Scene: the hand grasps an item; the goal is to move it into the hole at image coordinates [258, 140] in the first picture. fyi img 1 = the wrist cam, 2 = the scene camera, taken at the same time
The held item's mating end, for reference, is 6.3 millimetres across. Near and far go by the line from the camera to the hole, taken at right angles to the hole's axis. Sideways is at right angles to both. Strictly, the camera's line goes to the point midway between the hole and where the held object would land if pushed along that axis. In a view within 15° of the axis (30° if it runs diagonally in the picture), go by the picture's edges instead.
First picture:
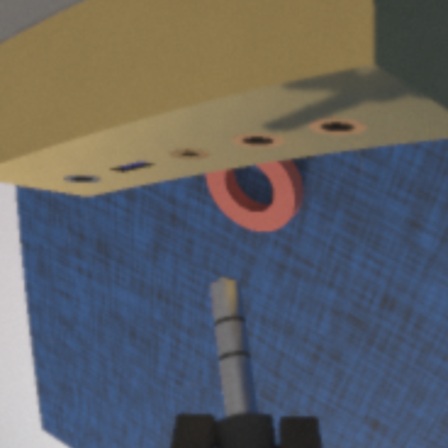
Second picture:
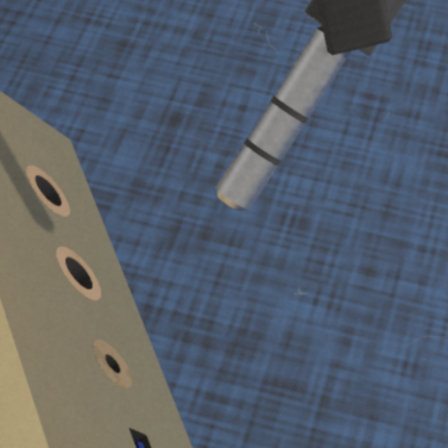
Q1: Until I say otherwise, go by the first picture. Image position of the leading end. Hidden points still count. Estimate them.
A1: (224, 281)
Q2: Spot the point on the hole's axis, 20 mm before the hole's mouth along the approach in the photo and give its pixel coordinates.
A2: (255, 235)
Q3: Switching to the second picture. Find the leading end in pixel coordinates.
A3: (229, 203)
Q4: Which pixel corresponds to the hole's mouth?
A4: (78, 273)
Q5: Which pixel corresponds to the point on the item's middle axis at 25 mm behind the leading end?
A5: (318, 63)
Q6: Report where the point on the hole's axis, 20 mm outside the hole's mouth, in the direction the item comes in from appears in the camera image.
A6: (169, 202)
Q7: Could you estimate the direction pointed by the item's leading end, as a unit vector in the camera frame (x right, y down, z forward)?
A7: [-0.54, 0.80, 0.26]
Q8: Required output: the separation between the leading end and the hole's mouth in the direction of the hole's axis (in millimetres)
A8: 29.1 mm
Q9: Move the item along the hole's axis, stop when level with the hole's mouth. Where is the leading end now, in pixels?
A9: (92, 309)
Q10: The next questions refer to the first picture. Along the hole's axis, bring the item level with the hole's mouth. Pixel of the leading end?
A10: (228, 146)
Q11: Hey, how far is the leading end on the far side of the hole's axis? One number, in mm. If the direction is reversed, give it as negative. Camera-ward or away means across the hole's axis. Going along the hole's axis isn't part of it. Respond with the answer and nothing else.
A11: 5.2
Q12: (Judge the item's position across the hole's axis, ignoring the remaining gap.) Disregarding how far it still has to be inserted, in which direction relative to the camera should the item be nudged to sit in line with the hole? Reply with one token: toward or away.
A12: toward
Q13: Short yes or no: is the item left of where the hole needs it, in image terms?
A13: Yes
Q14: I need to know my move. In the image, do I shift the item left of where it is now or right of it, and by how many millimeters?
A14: Right of it, 6.0 mm
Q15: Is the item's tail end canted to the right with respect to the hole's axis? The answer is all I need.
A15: Yes
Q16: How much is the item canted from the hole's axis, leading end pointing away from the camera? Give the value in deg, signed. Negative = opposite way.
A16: 19
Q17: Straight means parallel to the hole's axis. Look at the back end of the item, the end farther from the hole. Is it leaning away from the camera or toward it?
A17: Toward it
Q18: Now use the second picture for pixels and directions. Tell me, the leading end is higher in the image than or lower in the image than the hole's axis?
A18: Lower
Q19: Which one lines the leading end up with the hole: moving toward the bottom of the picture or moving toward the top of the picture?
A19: Up
